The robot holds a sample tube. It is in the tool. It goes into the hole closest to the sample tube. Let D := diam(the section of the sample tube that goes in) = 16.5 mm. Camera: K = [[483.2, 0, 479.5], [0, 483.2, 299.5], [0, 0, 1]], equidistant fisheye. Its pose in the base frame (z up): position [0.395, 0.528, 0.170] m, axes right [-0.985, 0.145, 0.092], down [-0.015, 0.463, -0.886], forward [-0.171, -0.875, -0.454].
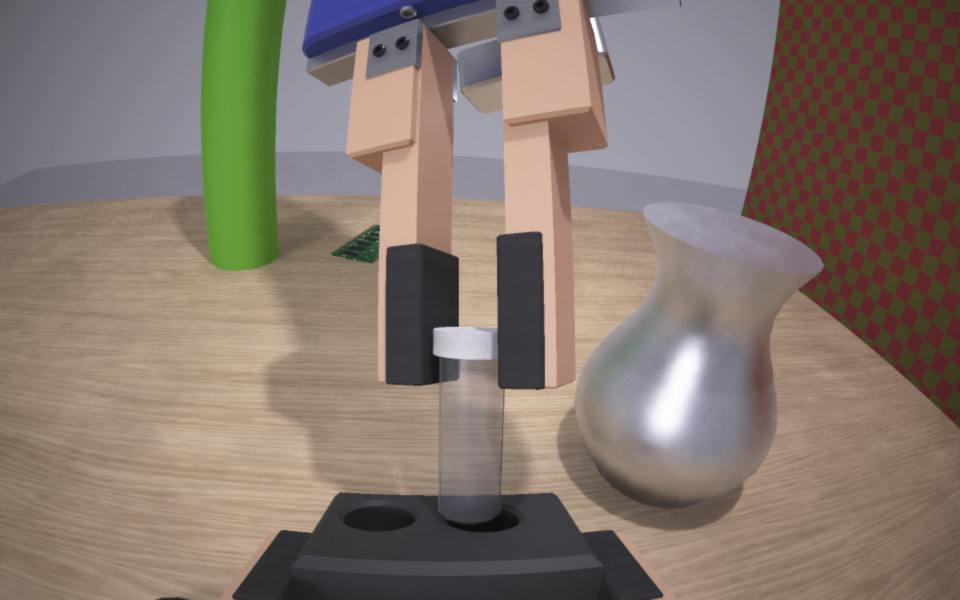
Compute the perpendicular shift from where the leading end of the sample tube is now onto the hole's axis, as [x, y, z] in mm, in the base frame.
[-4.0, -1.3, -0.8]
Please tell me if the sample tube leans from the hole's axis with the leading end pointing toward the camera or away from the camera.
away
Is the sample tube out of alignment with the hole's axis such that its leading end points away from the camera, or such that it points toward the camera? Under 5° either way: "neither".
neither
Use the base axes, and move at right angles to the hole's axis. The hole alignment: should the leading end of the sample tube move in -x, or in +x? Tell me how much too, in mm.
4 mm -x
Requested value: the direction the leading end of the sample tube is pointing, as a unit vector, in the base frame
[0.01, 0.45, -0.89]
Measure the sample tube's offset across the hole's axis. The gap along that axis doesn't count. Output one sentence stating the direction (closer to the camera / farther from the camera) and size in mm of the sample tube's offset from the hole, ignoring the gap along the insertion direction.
The sample tube is 2 mm closer to the camera.
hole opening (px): (482, 515)
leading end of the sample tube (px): (469, 512)
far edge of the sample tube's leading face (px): (469, 500)
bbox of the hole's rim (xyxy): [447, 502, 519, 530]
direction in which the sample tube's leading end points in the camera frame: [-0.03, 1.00, 0.01]
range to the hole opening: 13.6 cm
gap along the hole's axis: 2 mm
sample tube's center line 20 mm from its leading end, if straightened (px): (469, 441)
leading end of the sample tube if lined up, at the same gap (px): (482, 509)
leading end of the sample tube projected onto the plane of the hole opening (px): (469, 518)
